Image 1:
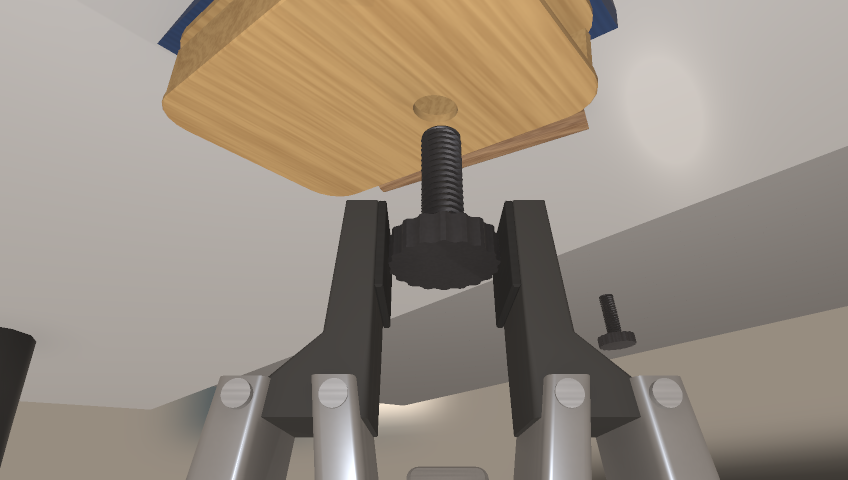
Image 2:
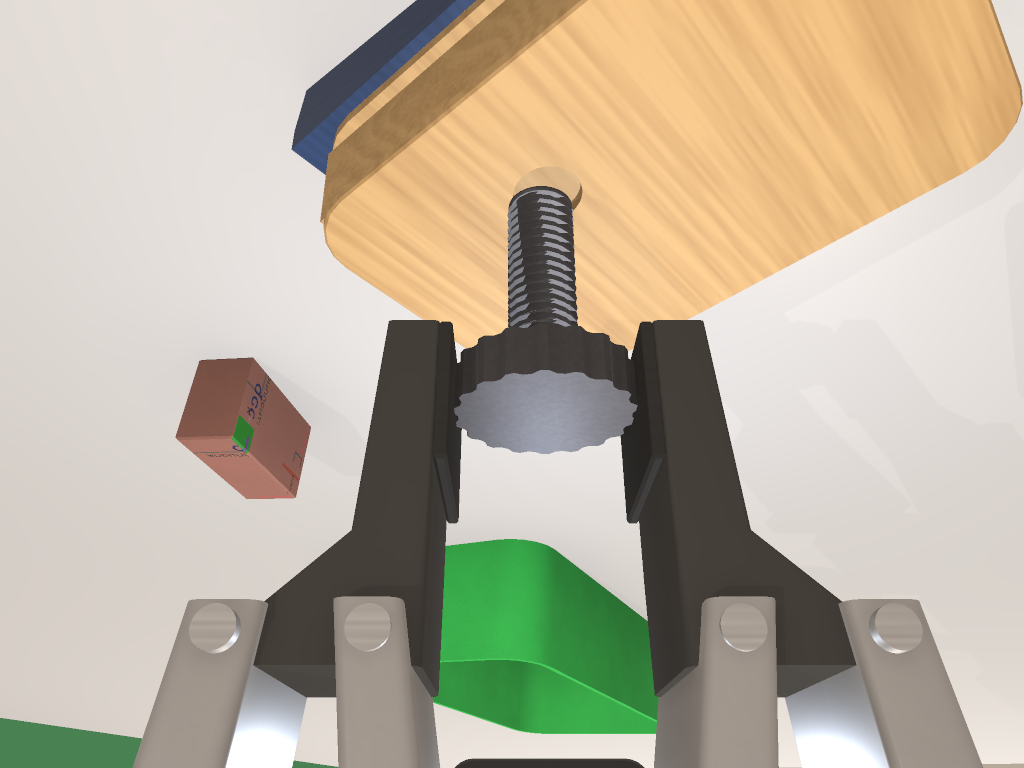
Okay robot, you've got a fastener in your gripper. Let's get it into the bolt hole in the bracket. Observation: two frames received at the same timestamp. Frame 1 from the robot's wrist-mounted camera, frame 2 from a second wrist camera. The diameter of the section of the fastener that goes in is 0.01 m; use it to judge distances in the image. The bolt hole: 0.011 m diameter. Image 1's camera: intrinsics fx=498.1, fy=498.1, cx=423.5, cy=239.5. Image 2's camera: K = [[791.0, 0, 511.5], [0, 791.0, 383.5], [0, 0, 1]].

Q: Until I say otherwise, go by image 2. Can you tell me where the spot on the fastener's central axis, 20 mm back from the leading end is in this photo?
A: [542, 317]
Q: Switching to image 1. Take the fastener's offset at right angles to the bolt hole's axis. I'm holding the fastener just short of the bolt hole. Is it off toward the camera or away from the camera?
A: It's off away from the camera.
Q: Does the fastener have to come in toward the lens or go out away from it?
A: in
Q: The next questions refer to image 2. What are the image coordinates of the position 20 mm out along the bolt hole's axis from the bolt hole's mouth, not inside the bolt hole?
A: [560, 285]
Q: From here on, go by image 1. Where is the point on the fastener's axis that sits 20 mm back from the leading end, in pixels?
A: [442, 206]
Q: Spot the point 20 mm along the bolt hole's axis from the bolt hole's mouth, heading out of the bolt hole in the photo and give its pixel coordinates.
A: [430, 181]
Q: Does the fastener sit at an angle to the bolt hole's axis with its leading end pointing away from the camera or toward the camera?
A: Away
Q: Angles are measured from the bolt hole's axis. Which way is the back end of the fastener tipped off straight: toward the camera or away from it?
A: The back end is tipped toward the camera.
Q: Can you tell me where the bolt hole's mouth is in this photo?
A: [435, 109]
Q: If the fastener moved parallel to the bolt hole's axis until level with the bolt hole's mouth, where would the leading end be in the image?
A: [442, 116]
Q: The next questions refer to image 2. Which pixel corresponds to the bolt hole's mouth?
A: [547, 194]
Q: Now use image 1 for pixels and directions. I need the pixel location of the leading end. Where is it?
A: [441, 137]
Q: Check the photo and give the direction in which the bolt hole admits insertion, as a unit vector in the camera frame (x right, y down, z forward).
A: [0.06, -0.93, 0.36]
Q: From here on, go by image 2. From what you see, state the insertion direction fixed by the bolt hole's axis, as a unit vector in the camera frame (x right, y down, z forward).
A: [-0.06, -0.80, 0.60]
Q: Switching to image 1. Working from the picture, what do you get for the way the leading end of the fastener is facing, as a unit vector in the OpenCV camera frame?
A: [0.00, -0.87, 0.49]
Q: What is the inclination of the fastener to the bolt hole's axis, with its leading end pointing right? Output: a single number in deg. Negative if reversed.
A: -3
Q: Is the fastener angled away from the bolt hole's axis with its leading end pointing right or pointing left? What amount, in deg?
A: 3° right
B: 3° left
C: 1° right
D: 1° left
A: B
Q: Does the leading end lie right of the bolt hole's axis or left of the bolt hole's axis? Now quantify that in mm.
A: Right, 1.8 mm
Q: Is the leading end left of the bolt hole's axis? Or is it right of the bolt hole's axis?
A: Right
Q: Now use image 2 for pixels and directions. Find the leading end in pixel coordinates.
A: [540, 206]
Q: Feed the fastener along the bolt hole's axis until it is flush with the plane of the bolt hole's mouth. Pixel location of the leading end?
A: [536, 180]
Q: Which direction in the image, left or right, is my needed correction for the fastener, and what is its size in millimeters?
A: Right, 1.4 mm
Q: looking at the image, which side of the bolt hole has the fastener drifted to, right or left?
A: left
